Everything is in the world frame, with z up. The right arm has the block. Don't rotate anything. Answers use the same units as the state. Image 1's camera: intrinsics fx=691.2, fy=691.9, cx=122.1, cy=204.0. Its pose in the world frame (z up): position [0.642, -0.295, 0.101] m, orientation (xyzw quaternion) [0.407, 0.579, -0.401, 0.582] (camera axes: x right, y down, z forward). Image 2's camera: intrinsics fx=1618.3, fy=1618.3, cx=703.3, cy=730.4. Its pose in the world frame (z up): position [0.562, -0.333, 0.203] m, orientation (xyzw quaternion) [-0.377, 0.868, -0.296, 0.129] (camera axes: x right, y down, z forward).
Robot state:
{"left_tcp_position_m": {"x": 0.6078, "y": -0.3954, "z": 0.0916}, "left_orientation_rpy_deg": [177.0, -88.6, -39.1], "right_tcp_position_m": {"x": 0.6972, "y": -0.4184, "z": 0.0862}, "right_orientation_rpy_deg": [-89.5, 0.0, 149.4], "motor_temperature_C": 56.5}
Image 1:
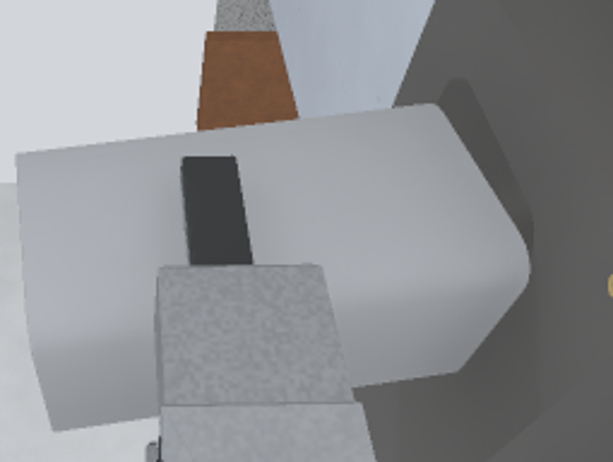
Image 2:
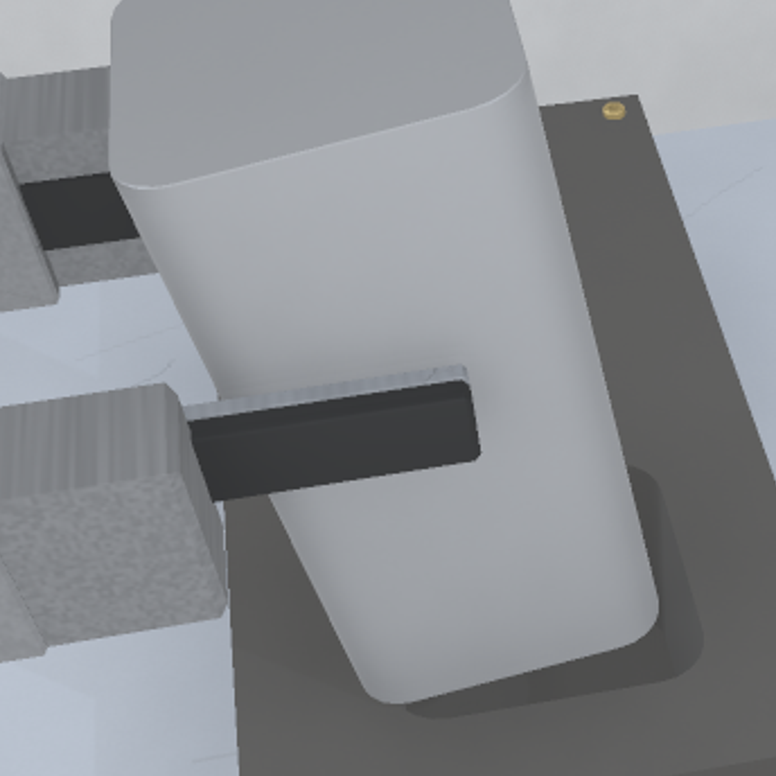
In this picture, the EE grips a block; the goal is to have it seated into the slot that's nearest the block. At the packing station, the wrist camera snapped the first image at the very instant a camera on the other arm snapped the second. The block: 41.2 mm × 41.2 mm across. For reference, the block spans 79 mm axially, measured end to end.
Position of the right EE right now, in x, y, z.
{"x": 0.6972, "y": -0.4184, "z": 0.0862}
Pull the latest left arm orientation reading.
[177.0, -88.6, -39.1]
